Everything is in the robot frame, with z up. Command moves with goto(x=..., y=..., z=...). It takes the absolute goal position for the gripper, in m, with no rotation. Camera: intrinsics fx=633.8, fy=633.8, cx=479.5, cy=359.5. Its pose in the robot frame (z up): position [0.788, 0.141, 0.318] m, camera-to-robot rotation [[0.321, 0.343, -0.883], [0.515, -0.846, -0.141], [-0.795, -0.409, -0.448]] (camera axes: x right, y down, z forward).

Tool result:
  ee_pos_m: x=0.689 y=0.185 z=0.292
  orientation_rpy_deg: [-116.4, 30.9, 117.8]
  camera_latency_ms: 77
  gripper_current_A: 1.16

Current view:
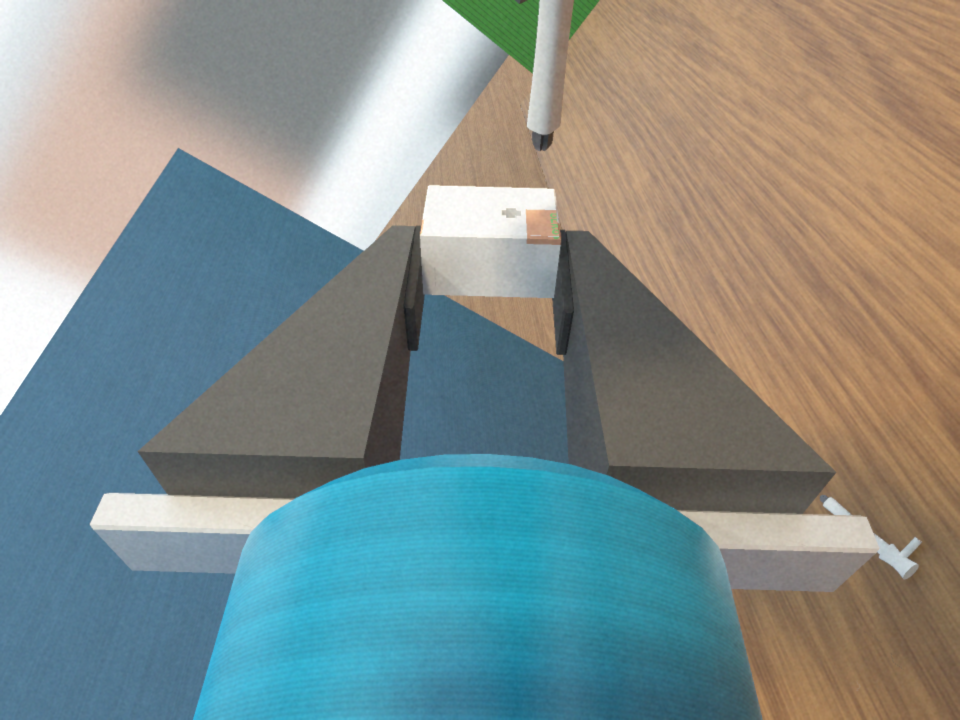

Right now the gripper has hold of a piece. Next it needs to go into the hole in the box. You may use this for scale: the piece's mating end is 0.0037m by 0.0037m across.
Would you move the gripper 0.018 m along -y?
goto(x=0.689, y=0.167, z=0.292)
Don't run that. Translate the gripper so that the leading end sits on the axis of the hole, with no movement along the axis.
goto(x=0.683, y=0.185, z=0.296)
